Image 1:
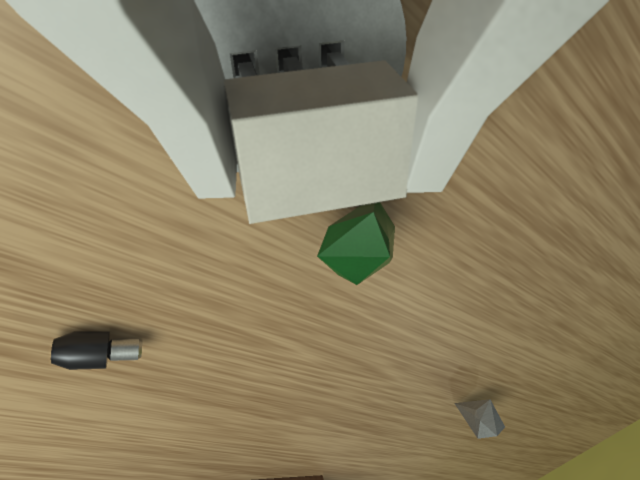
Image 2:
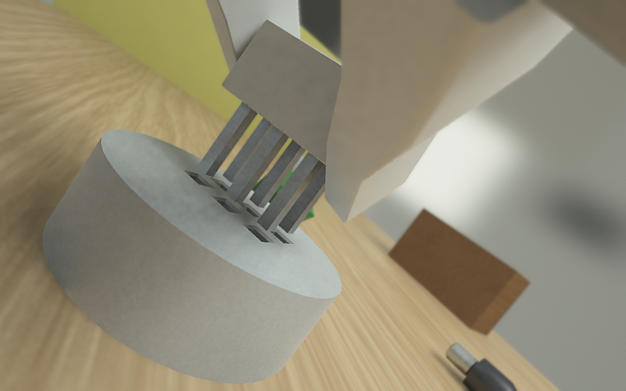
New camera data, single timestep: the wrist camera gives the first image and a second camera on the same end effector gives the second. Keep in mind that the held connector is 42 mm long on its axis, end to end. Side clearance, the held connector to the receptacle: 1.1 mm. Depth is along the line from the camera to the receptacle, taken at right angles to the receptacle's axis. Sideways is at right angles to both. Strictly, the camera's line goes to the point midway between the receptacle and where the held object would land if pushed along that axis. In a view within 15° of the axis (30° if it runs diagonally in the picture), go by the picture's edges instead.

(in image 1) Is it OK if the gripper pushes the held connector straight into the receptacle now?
Yes. It's lined up and straight, so push it straight in.
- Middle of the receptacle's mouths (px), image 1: (290, 81)
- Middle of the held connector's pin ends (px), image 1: (291, 86)
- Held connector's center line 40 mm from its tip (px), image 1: (327, 159)
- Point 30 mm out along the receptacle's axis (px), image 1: (316, 131)
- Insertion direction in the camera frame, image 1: [-0.25, -0.64, 0.73]
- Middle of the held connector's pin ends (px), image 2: (245, 201)
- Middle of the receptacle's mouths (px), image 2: (239, 207)
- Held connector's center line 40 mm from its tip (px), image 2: (333, 79)
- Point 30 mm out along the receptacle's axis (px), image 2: (303, 117)
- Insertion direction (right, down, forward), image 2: [-0.59, 0.80, 0.11]
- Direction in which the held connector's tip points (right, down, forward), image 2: [-0.59, 0.80, 0.11]
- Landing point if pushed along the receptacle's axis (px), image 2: (240, 208)
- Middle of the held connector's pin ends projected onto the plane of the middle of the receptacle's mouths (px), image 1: (289, 82)
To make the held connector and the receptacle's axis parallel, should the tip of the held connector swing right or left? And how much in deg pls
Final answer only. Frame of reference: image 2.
Right, 1°
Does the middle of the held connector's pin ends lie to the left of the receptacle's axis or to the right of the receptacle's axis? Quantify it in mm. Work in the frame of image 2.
Right, 0.3 mm
